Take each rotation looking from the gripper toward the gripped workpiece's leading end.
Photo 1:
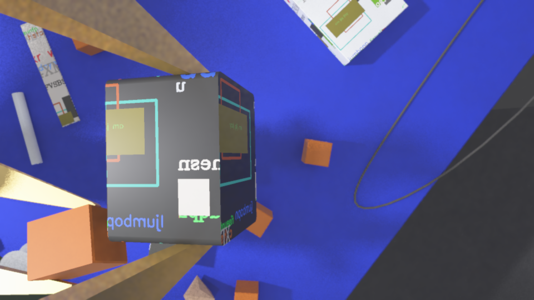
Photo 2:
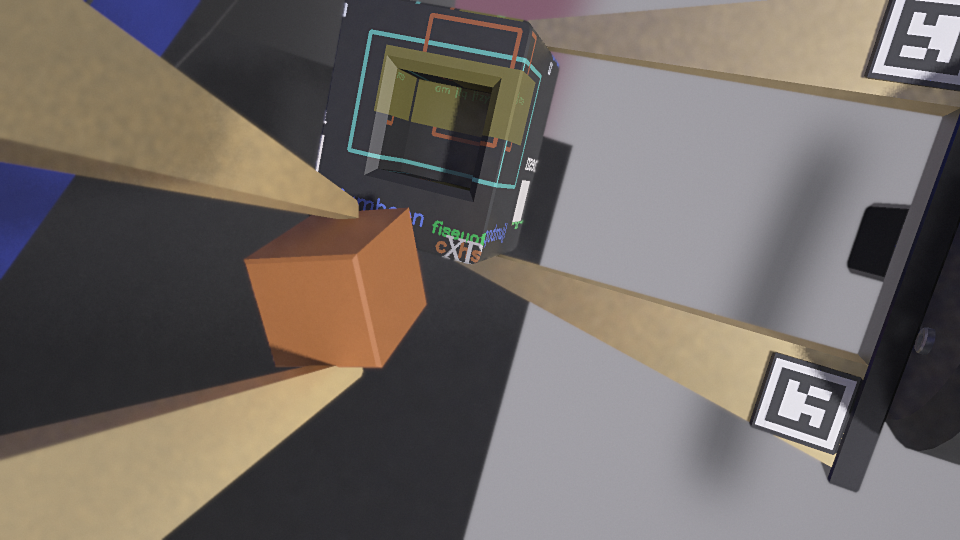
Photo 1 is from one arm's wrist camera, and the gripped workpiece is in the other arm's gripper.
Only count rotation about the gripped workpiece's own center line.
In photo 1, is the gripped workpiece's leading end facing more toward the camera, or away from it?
Toward
